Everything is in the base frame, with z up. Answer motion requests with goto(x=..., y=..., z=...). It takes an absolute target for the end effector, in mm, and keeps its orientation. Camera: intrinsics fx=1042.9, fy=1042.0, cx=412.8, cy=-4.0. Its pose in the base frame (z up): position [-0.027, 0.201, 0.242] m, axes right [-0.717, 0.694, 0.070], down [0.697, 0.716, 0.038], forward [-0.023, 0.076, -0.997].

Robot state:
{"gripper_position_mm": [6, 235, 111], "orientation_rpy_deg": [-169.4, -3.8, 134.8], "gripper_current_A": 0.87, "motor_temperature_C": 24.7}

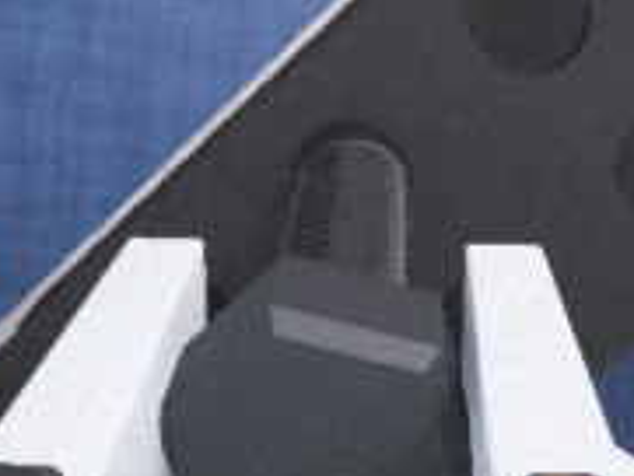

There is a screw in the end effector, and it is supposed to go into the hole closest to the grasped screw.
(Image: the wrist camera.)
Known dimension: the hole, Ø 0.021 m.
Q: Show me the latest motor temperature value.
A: 24.7 C
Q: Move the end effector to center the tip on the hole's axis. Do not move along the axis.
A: goto(x=6, y=233, z=111)
